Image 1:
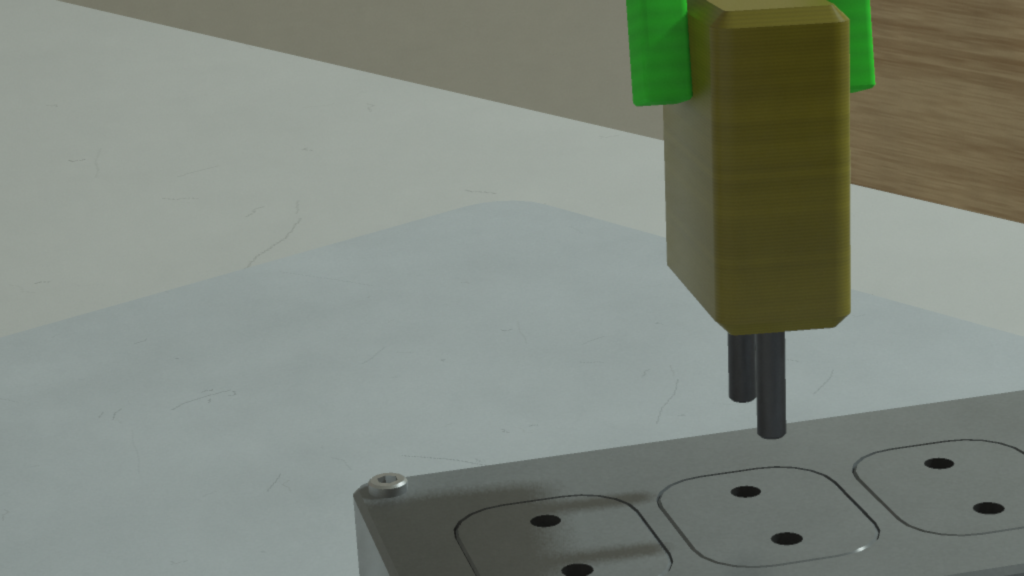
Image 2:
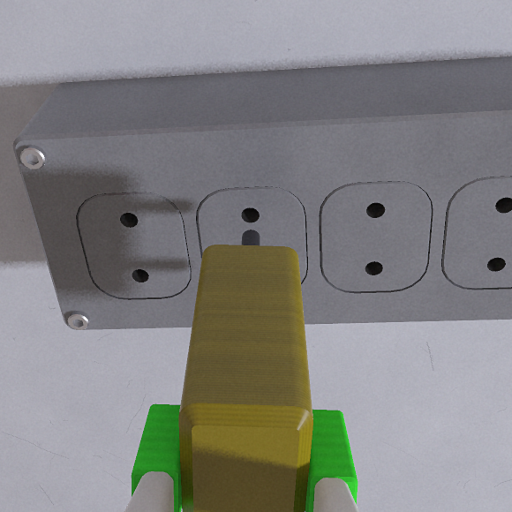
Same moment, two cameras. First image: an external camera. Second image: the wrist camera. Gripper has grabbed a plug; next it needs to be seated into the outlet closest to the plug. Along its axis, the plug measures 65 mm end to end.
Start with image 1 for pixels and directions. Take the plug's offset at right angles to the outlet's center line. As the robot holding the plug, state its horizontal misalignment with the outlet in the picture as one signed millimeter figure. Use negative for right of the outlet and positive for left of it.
+1.0 mm
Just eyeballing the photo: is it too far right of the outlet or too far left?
It's too far left.
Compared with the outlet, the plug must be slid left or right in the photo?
Right
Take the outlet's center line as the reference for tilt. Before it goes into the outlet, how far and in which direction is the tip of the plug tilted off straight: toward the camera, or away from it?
4° toward the camera
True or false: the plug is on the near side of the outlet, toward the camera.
False
